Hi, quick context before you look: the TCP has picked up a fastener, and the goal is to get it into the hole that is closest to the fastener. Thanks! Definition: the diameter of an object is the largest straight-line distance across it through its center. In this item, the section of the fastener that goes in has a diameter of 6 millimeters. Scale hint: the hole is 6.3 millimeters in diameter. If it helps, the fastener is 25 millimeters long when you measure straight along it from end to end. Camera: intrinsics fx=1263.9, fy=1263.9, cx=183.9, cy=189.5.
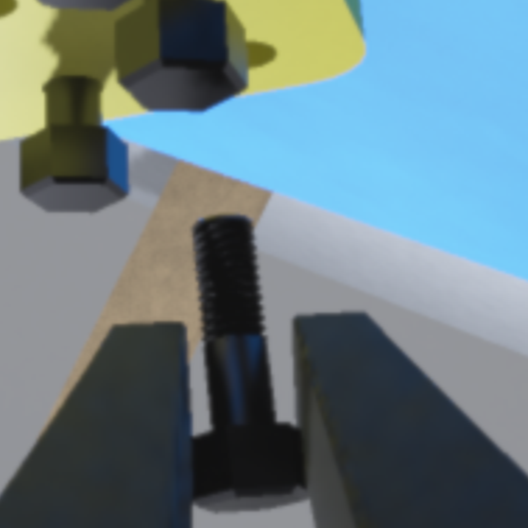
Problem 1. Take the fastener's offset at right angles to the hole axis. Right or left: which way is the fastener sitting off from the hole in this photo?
left
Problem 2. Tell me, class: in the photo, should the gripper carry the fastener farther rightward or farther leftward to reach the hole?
It should carry it farther rightward.
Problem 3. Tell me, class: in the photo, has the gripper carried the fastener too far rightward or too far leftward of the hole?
It has carried it too far leftward.
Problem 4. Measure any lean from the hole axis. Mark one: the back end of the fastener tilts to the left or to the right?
right
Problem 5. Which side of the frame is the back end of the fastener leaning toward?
Right
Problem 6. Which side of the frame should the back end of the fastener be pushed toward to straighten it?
Left
